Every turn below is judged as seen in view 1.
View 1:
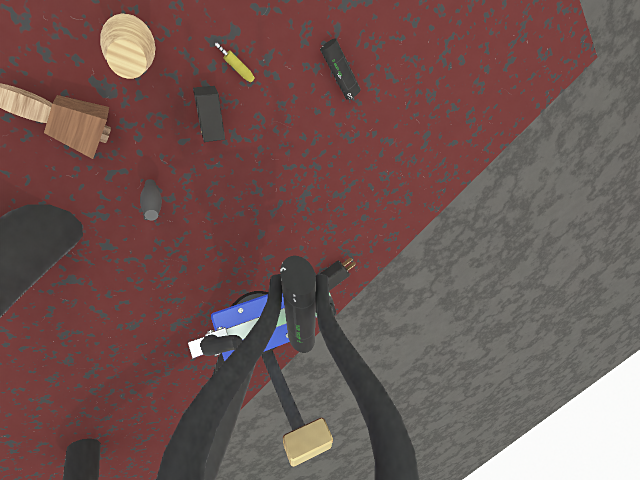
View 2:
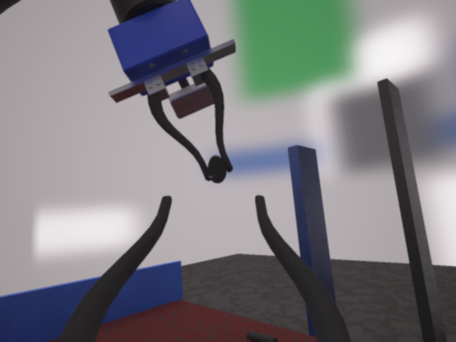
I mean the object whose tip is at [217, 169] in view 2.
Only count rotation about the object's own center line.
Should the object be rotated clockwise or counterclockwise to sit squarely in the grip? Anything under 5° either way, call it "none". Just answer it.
clockwise
